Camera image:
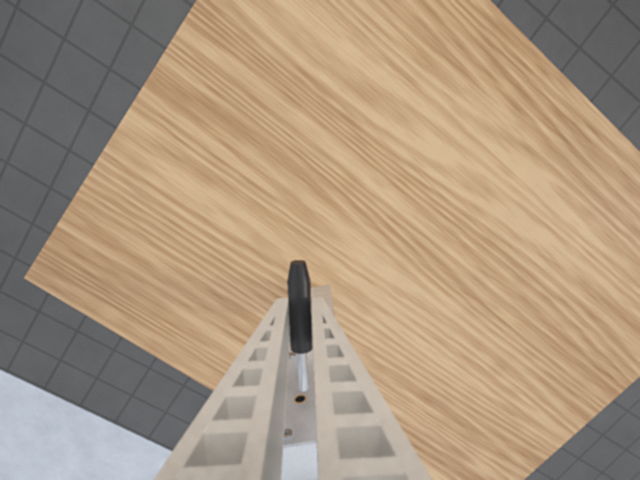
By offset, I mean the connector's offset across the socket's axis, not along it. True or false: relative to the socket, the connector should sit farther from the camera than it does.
True

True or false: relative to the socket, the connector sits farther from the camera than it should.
False

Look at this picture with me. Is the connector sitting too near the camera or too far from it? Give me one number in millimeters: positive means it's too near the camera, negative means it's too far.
+19.2 mm

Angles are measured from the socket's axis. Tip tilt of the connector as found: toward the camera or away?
As found, the tip is tilted 2° toward the camera.

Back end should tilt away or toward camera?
toward

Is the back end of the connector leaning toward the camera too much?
No

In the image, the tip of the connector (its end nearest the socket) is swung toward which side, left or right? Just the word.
left

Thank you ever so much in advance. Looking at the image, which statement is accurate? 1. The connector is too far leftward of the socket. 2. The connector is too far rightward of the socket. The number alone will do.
2

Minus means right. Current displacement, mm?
-2.0 mm
